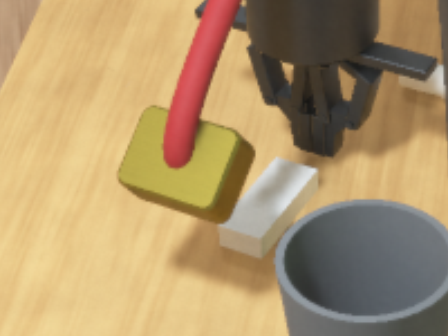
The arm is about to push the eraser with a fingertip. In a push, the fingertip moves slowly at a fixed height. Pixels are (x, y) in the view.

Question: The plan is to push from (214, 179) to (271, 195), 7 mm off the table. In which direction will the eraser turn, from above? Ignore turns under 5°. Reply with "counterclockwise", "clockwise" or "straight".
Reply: clockwise
